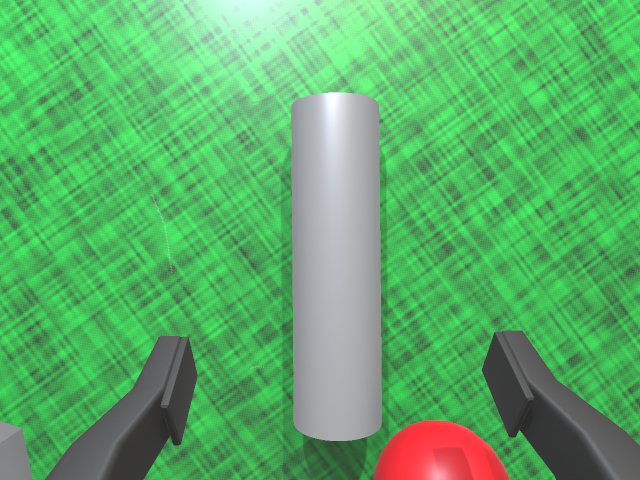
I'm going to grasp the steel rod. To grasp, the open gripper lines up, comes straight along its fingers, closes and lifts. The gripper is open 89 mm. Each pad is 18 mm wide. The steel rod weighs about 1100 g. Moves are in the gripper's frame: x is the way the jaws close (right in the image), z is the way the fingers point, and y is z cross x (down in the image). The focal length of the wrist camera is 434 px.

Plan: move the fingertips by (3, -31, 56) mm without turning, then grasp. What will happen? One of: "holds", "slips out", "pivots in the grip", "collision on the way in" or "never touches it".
never touches it

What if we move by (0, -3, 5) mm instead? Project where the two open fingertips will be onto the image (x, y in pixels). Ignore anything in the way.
(195, 337) and (484, 332)

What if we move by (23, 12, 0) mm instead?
(273, 380) and (549, 375)

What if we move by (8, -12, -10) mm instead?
(209, 355) and (539, 349)

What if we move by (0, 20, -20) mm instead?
(190, 459) and (495, 451)
